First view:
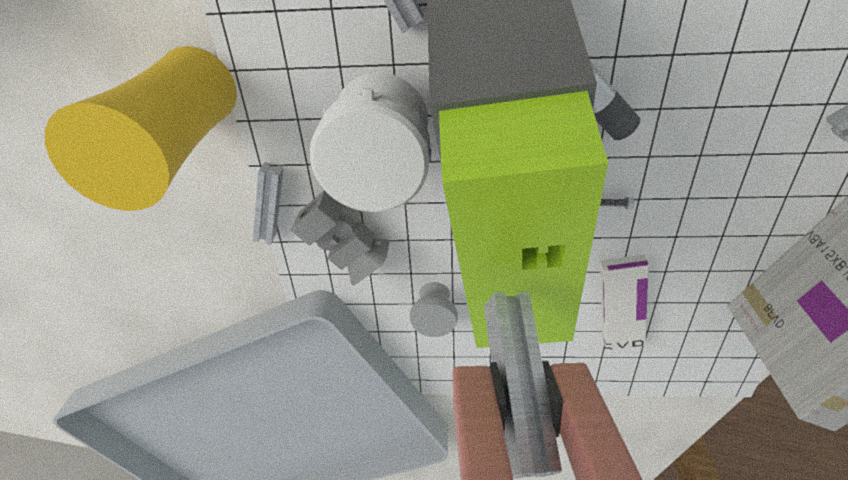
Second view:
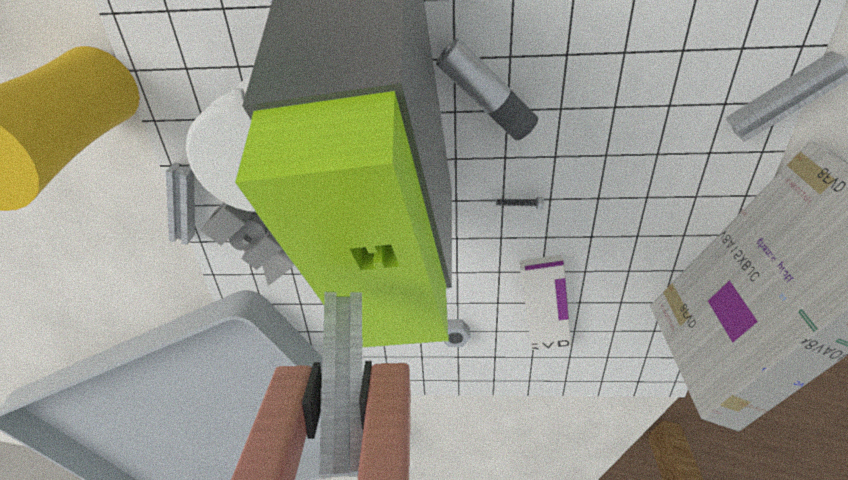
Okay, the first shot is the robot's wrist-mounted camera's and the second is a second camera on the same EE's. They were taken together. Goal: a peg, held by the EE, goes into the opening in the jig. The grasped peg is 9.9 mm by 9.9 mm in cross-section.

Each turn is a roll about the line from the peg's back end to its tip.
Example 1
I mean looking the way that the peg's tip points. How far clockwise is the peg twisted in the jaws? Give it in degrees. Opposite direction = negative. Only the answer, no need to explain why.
11

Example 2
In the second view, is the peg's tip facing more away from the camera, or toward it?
Away
